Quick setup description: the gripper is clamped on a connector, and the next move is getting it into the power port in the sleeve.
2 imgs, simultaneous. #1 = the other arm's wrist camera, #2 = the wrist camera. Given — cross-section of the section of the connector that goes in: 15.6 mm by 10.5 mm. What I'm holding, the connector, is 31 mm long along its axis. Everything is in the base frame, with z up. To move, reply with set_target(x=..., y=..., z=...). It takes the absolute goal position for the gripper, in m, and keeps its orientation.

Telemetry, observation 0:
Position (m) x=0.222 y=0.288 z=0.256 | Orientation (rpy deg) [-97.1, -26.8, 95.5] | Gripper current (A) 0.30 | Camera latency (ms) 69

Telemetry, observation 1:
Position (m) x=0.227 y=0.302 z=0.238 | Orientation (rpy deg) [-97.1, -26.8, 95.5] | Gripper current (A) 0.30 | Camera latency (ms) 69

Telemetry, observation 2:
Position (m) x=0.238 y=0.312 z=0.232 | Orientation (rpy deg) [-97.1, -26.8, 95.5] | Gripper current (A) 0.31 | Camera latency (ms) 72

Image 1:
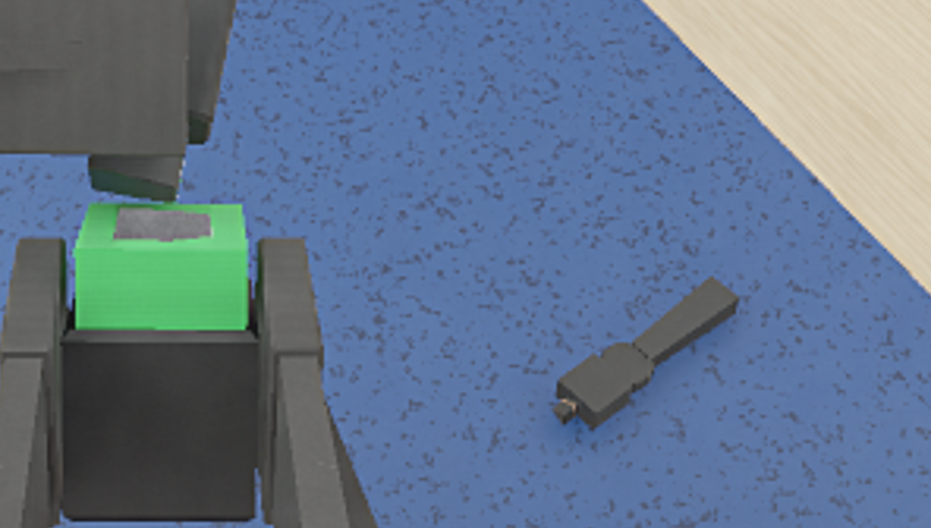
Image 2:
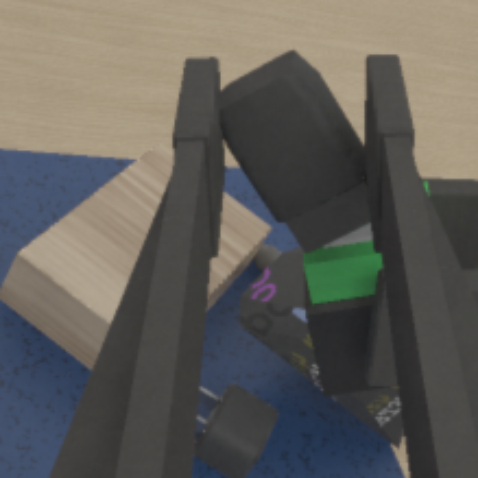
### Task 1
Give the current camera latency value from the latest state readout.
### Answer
72 ms
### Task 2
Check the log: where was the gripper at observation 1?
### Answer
x=0.227 y=0.302 z=0.238
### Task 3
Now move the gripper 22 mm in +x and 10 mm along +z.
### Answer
set_target(x=0.260, y=0.312, z=0.242)
